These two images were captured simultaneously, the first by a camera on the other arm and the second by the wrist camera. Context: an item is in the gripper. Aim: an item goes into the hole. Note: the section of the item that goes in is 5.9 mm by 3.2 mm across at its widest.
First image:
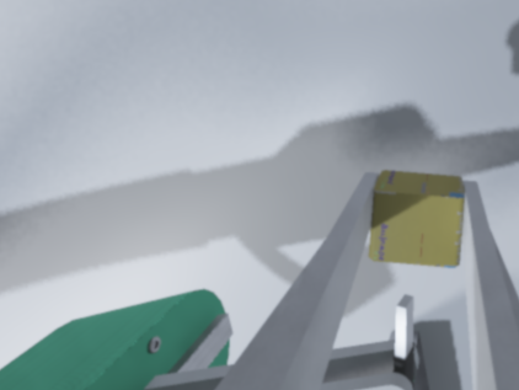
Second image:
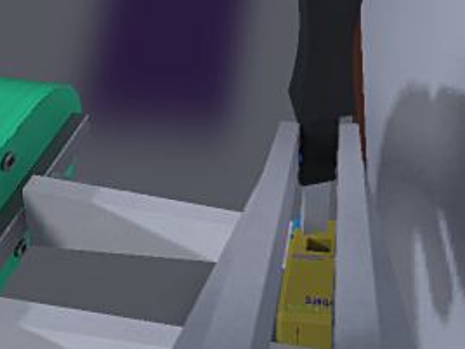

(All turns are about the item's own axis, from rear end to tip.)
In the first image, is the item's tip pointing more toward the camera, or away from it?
toward
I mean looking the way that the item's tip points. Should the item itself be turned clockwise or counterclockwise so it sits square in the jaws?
clockwise
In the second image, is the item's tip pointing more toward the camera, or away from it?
away
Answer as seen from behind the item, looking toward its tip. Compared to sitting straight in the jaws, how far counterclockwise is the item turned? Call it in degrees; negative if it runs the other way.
17
